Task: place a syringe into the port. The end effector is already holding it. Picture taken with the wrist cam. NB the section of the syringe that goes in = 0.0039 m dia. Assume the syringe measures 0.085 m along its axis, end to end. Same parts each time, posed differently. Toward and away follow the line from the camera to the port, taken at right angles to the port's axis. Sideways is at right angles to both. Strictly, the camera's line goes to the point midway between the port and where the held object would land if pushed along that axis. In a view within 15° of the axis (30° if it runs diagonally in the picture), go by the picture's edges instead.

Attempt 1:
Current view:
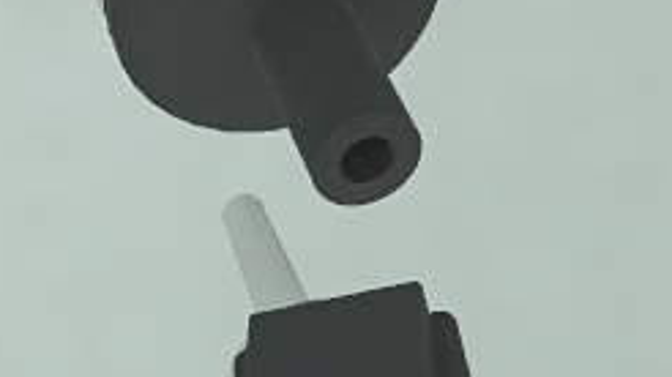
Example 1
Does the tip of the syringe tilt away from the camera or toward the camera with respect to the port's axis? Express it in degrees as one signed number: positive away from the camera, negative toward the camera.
+9
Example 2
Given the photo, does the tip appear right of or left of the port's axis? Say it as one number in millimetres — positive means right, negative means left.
-10.3

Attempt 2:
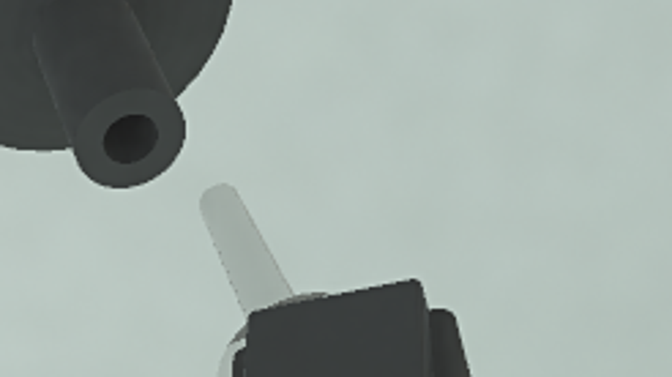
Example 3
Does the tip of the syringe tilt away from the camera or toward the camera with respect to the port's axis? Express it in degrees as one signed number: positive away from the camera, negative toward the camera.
0
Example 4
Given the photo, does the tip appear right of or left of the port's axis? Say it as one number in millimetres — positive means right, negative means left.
+4.1

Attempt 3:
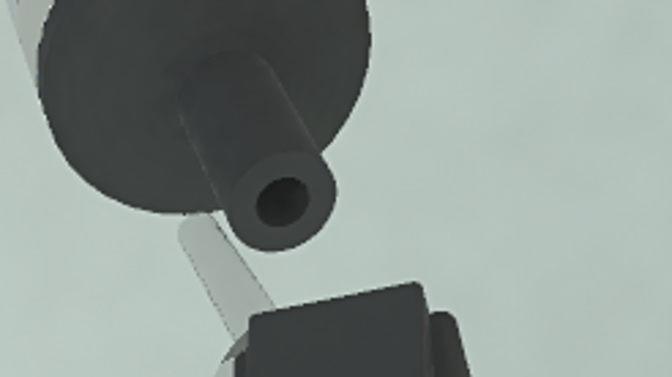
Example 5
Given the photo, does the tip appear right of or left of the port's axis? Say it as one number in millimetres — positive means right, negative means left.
-6.9
